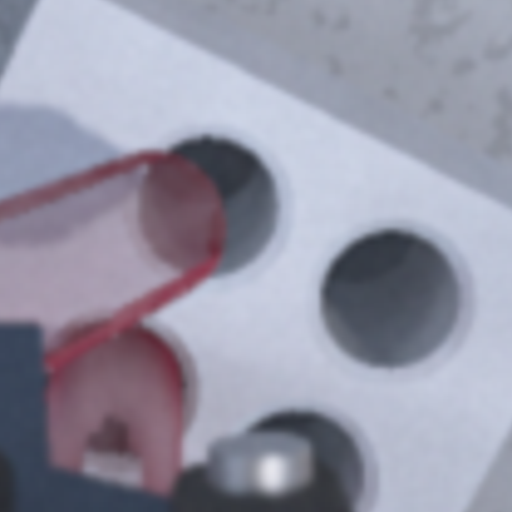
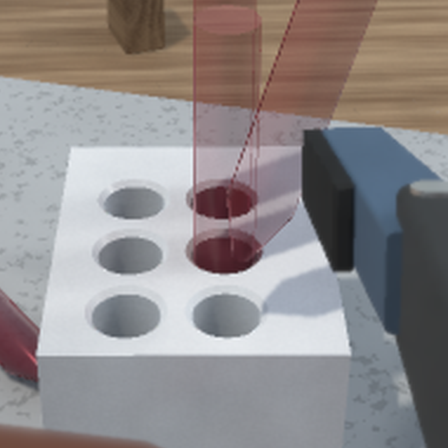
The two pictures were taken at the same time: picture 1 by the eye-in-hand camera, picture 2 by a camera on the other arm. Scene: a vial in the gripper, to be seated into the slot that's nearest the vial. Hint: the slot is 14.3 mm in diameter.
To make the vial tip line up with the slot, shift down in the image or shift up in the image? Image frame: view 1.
down
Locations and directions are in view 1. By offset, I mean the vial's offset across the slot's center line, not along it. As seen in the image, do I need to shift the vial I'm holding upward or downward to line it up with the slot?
downward
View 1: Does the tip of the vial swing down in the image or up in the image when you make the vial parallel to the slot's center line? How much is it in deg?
0°
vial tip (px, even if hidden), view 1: [198, 205]
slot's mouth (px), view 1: [208, 209]
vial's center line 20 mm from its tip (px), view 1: [122, 240]
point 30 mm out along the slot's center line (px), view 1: [214, 267]
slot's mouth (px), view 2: [226, 310]
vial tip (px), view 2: [240, 257]
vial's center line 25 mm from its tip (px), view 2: [282, 145]
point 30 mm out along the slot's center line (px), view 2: [228, 188]
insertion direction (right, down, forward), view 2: [0.00, 0.85, 0.53]
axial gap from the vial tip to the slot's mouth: 15 mm
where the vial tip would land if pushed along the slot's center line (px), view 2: [238, 317]
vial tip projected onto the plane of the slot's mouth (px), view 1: [196, 179]
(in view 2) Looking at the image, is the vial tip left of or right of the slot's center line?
right
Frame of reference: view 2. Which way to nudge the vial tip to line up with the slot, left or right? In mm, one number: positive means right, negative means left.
-3
